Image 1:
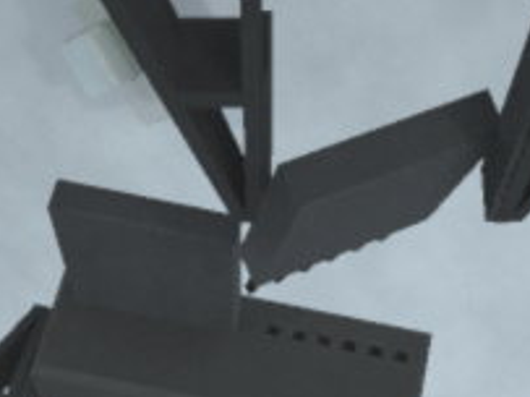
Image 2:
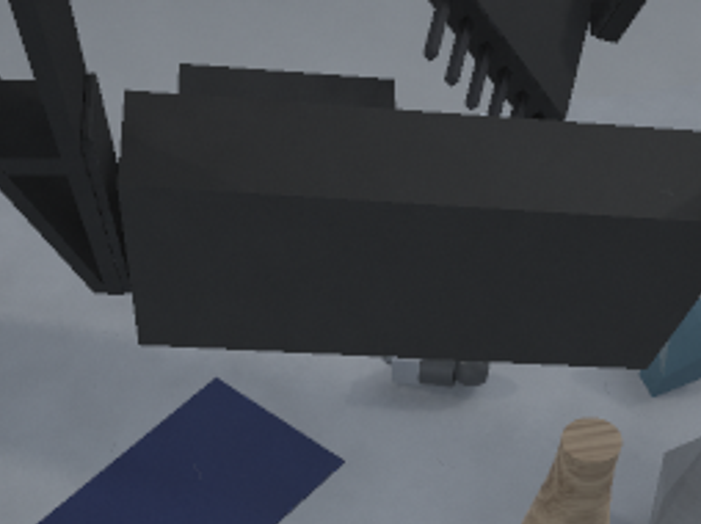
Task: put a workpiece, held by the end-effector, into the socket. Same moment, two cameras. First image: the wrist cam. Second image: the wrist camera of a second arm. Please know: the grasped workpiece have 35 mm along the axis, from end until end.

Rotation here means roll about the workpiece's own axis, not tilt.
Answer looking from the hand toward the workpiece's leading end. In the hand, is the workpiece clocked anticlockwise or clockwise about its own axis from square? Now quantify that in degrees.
anticlockwise, 26 deg
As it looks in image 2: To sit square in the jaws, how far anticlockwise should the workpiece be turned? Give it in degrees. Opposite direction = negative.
26
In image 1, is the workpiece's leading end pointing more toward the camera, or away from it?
away
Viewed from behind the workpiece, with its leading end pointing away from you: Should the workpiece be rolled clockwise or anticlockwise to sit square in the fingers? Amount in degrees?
clockwise, 26 deg
